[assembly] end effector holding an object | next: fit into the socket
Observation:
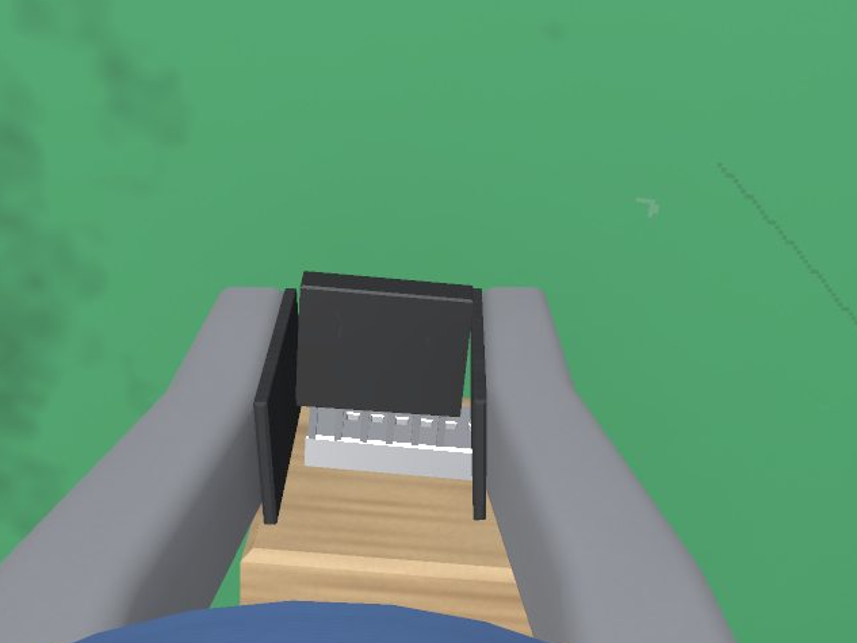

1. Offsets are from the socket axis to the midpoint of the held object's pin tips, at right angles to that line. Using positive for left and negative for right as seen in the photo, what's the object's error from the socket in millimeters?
+5 mm
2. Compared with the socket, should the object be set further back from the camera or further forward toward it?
Further back
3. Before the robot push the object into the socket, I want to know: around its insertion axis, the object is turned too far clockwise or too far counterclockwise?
Too far counterclockwise
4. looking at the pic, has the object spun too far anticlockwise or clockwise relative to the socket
anticlockwise
